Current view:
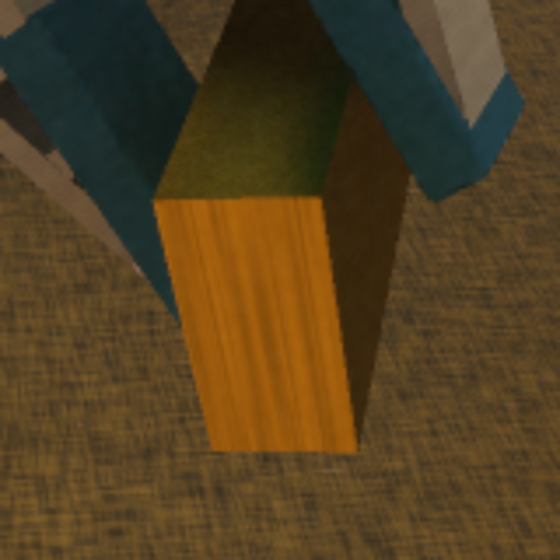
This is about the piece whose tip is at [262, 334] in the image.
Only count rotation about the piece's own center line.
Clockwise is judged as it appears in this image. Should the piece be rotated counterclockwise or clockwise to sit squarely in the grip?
counterclockwise
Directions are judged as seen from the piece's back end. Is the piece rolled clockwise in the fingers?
no
